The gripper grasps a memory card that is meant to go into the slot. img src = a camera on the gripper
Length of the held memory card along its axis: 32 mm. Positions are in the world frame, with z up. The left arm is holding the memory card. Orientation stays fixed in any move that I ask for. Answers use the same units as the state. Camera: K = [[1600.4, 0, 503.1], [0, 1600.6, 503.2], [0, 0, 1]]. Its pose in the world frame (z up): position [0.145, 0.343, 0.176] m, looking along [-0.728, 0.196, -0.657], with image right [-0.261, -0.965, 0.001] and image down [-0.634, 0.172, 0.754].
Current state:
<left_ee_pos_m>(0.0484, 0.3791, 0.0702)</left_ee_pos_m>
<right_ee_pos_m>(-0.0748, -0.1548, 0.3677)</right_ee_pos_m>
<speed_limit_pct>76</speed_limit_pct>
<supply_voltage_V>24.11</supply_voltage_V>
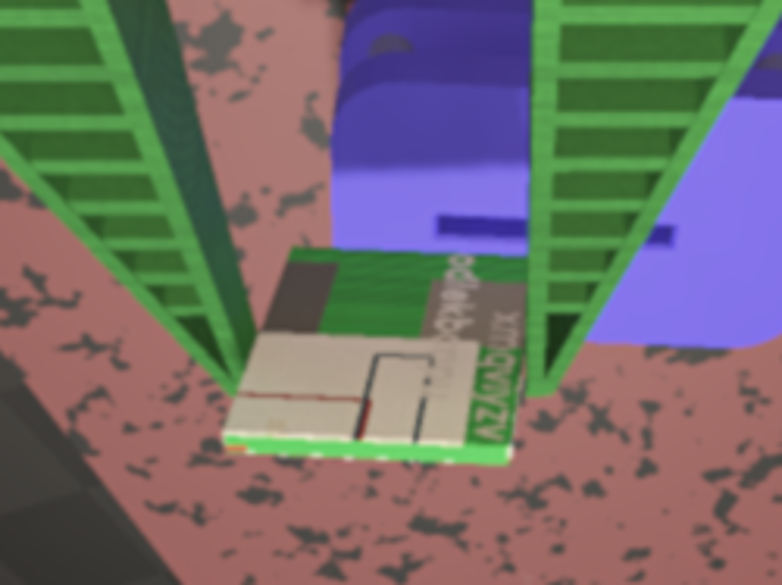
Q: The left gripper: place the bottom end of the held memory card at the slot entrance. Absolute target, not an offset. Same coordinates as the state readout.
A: (0.0406, 0.3664, 0.0610)

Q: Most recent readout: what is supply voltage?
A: 24.11 V

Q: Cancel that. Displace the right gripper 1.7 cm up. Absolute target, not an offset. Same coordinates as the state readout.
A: (-0.0748, -0.1548, 0.3847)
